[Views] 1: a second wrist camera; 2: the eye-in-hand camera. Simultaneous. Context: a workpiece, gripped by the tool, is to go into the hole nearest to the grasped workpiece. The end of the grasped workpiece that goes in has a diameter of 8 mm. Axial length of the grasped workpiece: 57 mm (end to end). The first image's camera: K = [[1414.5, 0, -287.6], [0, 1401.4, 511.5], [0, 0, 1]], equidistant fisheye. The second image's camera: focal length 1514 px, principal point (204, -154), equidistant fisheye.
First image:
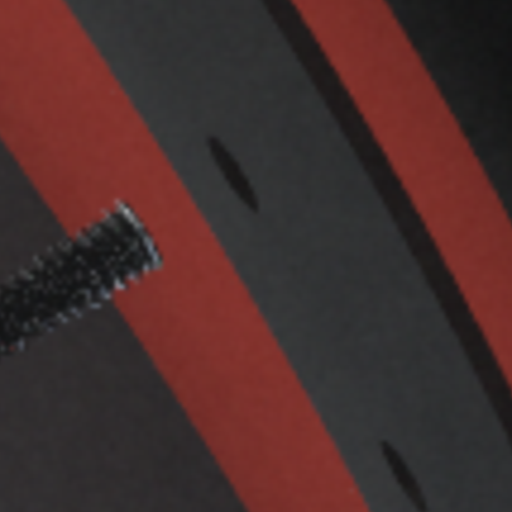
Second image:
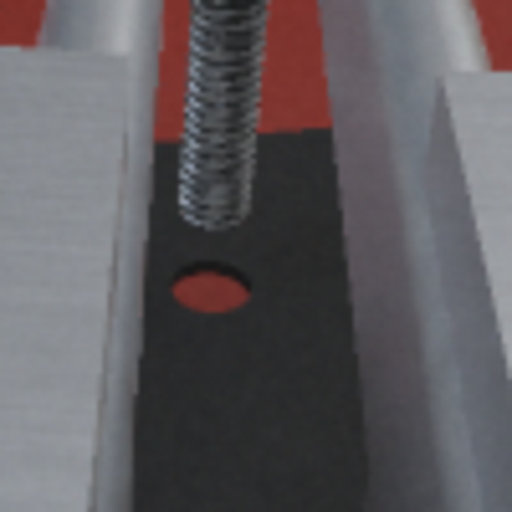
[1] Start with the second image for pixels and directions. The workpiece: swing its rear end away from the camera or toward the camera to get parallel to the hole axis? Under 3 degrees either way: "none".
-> none
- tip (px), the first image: (143, 233)
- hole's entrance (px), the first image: (233, 173)
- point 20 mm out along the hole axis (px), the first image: (65, 278)
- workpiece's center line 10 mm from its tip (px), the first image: (59, 285)
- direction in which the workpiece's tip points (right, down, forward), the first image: [0.82, -0.52, -0.24]
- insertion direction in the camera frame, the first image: [0.82, -0.52, -0.24]
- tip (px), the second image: (213, 210)
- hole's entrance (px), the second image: (210, 286)
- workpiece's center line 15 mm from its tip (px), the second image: (222, 95)
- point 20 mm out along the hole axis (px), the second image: (222, 142)
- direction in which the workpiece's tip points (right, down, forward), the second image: [-0.06, 0.92, 0.40]
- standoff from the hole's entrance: 10.9 mm
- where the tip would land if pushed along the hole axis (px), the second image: (207, 285)
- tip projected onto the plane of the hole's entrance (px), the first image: (234, 176)
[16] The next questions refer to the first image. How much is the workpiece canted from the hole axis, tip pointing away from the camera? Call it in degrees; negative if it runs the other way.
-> 0
